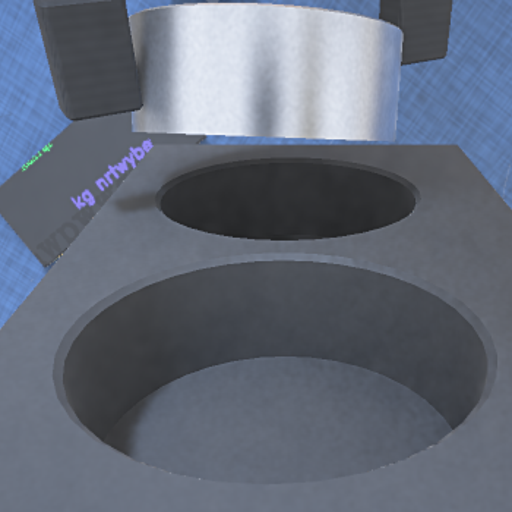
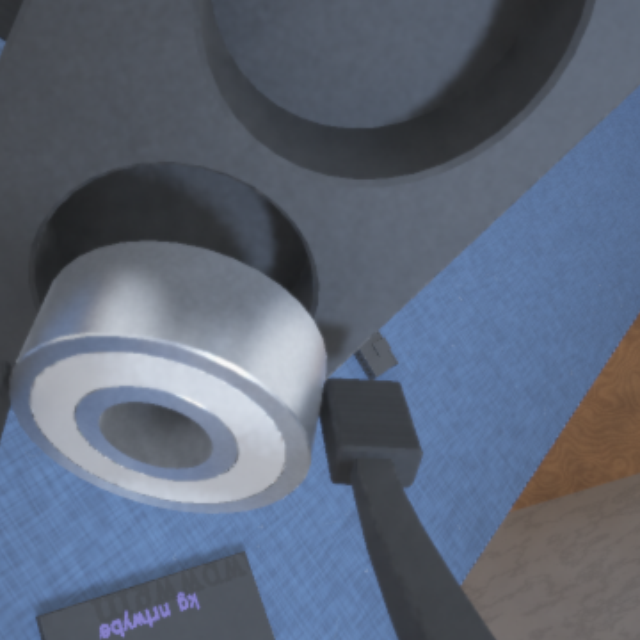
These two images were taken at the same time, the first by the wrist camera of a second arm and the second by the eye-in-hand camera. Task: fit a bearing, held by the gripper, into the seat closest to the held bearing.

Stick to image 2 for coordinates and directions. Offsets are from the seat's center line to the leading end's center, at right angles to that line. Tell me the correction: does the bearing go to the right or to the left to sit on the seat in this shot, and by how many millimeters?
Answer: To the left, 2.9 millimeters

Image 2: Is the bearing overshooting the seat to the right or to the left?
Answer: right

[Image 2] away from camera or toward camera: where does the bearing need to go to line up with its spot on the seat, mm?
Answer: toward camera, 2.8 mm

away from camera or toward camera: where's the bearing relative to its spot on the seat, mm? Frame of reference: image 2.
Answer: away from camera, 2.8 mm

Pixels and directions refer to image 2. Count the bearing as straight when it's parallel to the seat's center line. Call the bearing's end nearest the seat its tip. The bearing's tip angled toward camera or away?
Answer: toward

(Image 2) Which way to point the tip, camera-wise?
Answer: Away from the camera.

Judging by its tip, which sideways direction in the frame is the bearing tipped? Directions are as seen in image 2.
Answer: Right

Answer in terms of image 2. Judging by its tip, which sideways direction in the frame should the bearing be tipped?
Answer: Left

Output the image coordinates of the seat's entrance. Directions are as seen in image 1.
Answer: (288, 191)

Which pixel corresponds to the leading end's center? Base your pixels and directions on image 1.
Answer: (265, 136)

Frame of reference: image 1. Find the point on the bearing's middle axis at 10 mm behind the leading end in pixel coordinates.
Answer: (266, 72)

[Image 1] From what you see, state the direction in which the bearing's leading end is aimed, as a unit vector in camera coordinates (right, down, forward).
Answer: [-0.03, 0.95, 0.32]

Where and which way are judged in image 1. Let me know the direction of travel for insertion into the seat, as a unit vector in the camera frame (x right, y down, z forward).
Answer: [0.00, 0.85, 0.52]

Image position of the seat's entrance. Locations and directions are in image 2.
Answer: (171, 295)

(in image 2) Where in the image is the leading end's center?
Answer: (182, 348)

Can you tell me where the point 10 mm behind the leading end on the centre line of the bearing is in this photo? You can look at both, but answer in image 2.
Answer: (166, 401)

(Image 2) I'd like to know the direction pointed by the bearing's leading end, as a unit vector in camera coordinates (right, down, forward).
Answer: [0.24, -0.79, 0.56]

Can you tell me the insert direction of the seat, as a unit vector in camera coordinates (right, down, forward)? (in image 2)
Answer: [0.10, -0.70, 0.71]

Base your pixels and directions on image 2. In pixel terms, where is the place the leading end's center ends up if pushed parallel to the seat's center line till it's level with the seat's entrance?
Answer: (187, 311)

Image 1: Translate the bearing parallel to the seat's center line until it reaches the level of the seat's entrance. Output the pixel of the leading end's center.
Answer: (267, 189)
